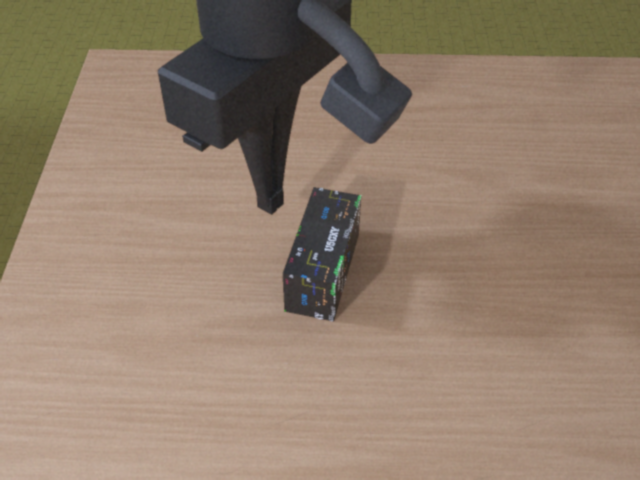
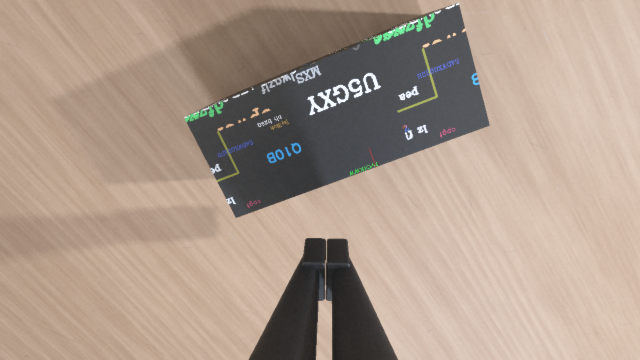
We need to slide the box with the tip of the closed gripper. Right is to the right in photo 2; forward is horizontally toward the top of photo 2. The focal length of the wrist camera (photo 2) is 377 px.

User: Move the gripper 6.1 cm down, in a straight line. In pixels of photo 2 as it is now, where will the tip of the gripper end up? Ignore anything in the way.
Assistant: [327, 192]

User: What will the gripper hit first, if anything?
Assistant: The table

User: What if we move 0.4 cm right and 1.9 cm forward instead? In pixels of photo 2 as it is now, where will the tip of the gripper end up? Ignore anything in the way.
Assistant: [339, 206]
